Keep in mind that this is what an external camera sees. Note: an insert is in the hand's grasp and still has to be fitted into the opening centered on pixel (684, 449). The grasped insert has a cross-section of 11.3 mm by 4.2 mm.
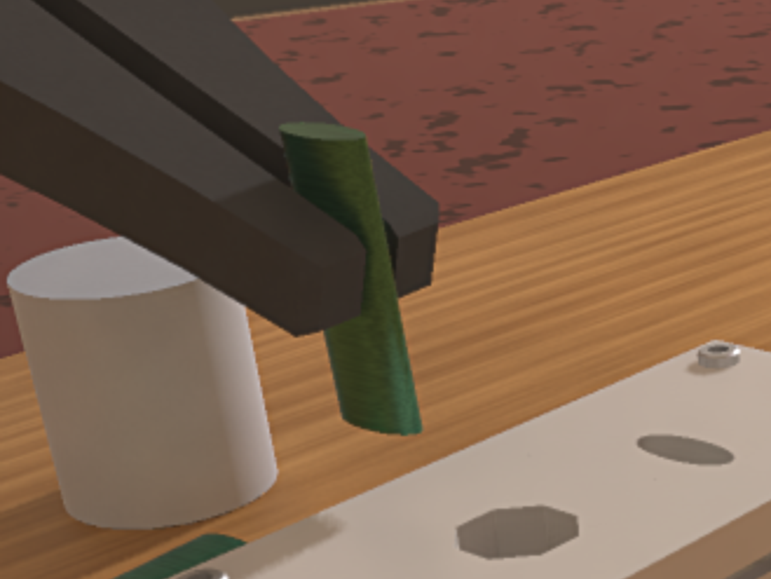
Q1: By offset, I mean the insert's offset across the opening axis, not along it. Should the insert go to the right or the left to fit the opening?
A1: It should go to the right.
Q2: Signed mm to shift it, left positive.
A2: -30.3 mm
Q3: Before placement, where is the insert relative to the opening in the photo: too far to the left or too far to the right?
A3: It's too far to the left.
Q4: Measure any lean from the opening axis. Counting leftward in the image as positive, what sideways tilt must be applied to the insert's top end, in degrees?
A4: -2°
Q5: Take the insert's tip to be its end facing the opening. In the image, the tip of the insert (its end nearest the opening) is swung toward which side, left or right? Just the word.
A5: right
